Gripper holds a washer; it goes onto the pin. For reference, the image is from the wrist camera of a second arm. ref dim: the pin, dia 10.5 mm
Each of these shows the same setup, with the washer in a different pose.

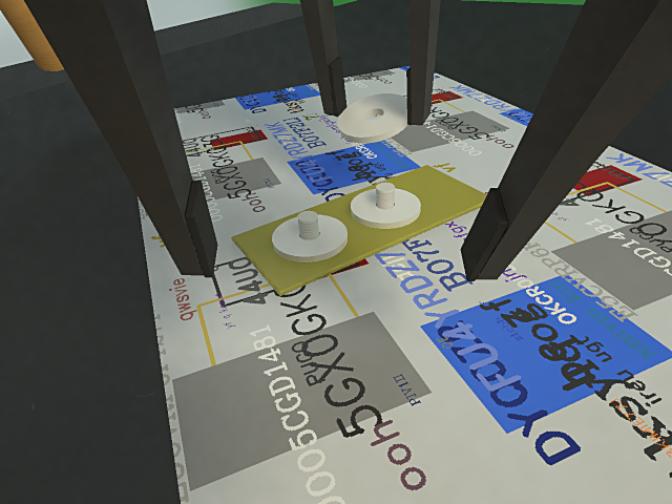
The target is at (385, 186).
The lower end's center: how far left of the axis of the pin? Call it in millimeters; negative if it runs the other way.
5.2
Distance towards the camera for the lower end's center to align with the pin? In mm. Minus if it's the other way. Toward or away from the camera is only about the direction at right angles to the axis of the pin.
11.2
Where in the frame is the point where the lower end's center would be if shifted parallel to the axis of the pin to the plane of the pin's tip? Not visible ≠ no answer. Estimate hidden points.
(376, 177)
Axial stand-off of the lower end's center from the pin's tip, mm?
34.7 mm

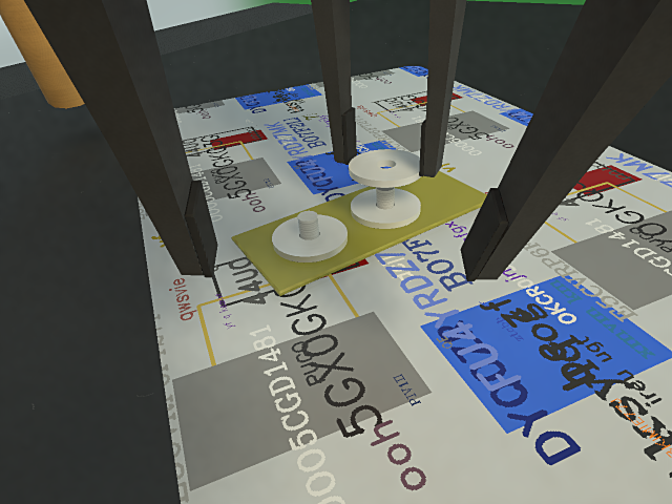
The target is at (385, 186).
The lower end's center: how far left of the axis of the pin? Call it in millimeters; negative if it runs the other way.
-0.3
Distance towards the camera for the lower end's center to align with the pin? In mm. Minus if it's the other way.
-2.9
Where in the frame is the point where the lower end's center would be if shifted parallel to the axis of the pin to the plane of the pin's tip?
(385, 189)
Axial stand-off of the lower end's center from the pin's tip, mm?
11.3 mm

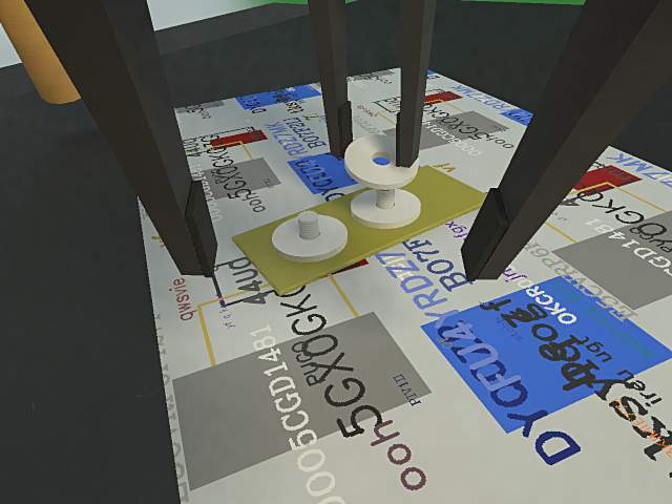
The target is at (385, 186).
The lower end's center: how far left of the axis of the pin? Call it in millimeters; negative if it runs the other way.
2.4
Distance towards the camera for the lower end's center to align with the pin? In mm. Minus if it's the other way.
0.2
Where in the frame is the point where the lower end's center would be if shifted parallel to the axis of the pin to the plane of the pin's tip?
(381, 186)
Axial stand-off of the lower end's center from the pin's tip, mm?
14.0 mm

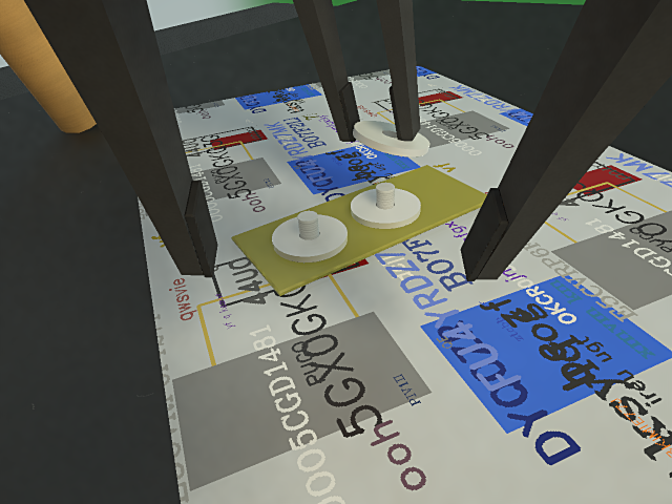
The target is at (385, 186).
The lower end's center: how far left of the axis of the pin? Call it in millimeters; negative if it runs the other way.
-2.6
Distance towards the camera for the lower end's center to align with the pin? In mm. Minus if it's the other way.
-2.7
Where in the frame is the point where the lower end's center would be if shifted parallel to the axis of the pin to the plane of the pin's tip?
(389, 188)
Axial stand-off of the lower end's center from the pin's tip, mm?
28.2 mm

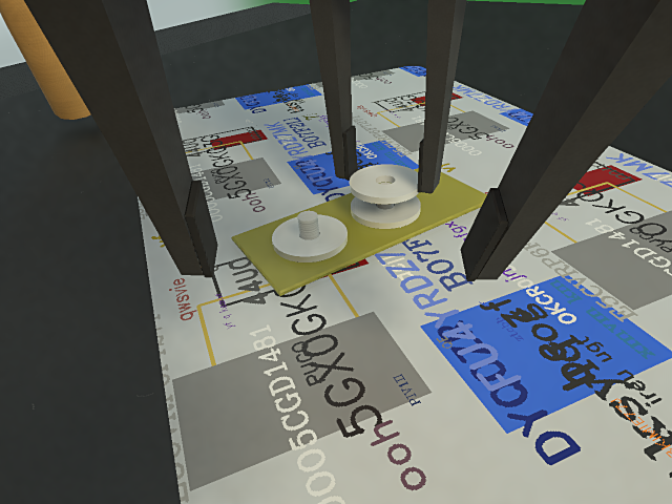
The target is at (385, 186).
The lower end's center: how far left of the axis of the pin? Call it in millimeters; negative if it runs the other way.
0.0
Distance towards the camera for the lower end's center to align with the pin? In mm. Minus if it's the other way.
0.0
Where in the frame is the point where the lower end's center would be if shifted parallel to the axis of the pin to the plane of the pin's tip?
(385, 186)
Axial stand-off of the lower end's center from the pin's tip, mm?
0.1 mm

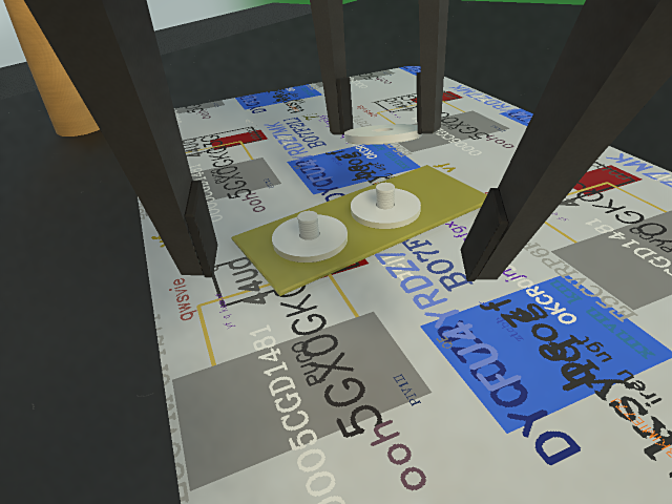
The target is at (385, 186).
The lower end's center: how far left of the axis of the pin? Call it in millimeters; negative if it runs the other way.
1.1
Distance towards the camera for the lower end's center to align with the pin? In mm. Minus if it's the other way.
-1.6
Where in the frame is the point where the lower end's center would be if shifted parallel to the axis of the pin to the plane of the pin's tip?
(383, 188)
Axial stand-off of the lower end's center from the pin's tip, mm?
30.1 mm

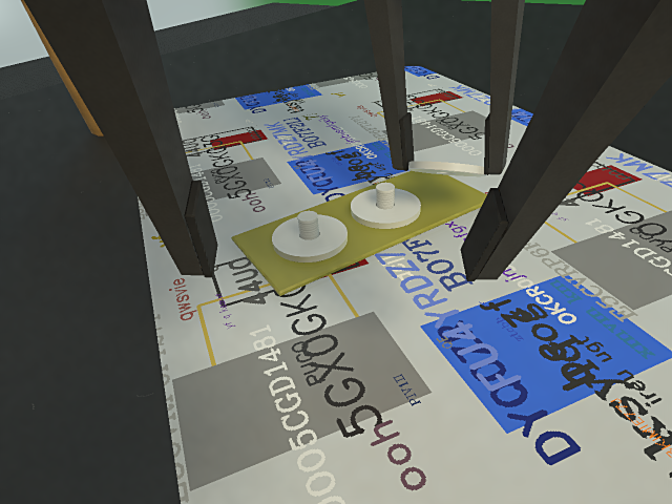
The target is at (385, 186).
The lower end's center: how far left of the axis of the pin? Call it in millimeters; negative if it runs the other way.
-33.0
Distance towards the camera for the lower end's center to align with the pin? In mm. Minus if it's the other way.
-5.0
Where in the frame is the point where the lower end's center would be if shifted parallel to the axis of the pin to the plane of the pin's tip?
(444, 192)
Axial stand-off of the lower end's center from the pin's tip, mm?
11.6 mm
